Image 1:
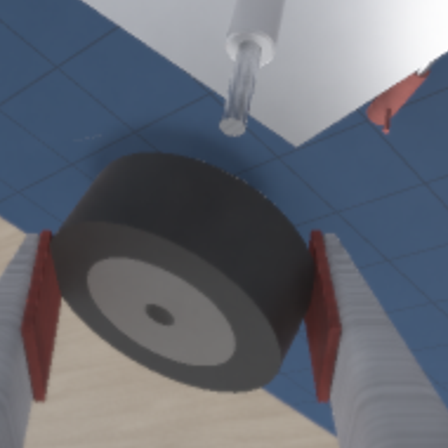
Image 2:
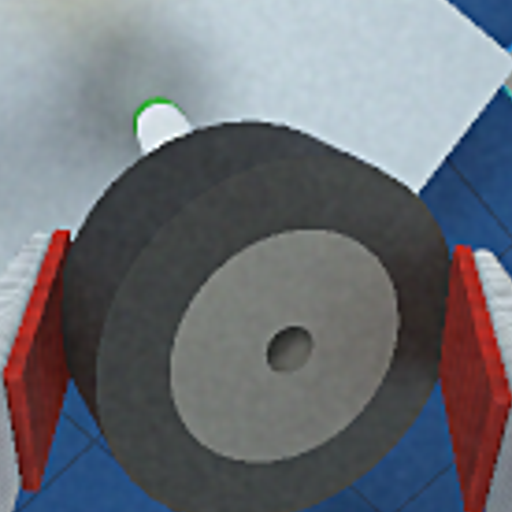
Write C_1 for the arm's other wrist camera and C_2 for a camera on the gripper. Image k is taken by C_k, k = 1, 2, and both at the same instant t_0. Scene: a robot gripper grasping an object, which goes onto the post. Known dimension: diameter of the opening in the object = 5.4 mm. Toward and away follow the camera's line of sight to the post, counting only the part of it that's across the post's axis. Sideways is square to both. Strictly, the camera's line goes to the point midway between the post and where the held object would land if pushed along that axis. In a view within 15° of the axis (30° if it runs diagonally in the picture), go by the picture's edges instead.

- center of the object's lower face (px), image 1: (202, 243)
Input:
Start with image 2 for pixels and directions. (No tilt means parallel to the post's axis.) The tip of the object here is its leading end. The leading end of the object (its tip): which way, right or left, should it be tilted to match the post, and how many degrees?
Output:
Right, 11°
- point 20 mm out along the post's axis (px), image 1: (213, 211)
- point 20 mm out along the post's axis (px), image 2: (215, 230)
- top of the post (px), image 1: (232, 127)
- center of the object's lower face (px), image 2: (228, 291)
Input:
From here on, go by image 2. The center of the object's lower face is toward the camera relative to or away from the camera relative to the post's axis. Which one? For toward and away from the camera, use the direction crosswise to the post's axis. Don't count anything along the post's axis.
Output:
away
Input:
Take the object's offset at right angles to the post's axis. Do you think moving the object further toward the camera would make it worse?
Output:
No
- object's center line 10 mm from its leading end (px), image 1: (176, 287)
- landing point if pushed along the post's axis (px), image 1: (233, 110)
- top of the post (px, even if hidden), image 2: (196, 193)
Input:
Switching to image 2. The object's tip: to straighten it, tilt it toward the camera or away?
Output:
Away, by 10°.
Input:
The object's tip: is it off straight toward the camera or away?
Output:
Toward, by 10°.
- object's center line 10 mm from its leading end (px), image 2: (264, 326)
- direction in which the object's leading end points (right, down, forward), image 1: [0.44, -0.75, 0.49]
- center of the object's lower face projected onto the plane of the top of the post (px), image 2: (196, 224)
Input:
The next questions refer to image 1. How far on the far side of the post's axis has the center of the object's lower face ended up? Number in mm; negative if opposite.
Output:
-4.7
